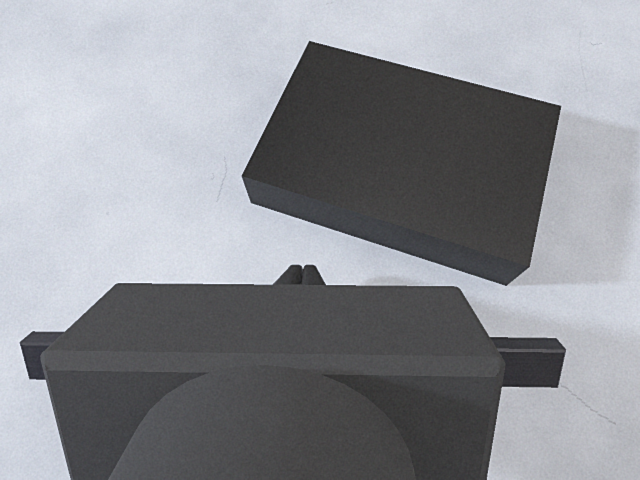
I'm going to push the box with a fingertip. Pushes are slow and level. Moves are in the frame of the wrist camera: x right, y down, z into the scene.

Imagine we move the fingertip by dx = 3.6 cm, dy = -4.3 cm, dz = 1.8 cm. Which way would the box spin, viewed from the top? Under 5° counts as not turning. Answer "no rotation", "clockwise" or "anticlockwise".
no rotation

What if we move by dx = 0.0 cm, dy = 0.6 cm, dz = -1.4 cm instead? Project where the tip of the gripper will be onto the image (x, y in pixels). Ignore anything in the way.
(301, 293)

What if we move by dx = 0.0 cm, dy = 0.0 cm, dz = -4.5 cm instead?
(296, 286)

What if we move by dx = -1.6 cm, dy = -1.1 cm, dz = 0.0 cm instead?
(256, 242)

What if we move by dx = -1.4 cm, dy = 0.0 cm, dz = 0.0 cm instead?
(264, 273)

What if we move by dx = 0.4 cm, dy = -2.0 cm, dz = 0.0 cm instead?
(314, 218)
